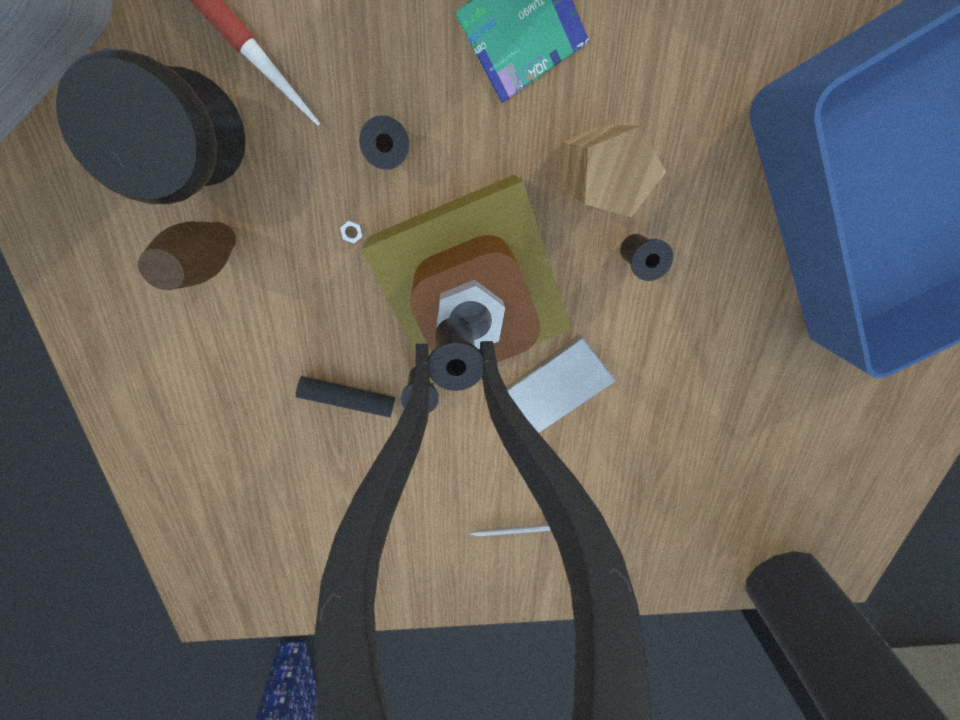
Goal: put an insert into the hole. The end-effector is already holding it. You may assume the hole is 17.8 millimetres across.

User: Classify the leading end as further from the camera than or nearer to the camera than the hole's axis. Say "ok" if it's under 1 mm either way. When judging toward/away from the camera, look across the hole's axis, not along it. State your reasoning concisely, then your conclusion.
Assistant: Leading end at (454, 333), hole at (470, 321)
Gap along the axis ≈ 4.5 mm
Pushed straight in, it lands at (454, 329)
Its miss has a component of 6.6 px further from the camera
Scale that way ≈ 2.22 px/mm
Offset = 6.6 / 2.22 = 3.0 mm
So: Further
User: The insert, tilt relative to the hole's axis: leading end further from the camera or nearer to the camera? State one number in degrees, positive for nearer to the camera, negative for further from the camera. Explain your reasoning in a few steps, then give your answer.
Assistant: Leading end at (454, 333)
20 mm back along its center line: (455, 360)
If it were straight, that would be at (455, 356)
The difference has a component of 4.1 px further from the camera
At about 2.4 px/mm, that's 4.1 / 2.4 = 1.7 mm
Its back end leans asin(1.7 / 20) = 5° that way, so its leading end points nearer to the camera
So: 5
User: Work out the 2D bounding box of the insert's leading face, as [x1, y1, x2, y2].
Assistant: [435, 317, 473, 350]
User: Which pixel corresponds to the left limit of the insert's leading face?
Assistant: (435, 335)
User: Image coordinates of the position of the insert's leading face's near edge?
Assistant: (452, 317)
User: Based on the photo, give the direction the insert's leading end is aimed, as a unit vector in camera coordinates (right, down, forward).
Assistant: [-0.07, -0.54, 0.84]
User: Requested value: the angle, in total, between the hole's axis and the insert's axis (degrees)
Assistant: 5
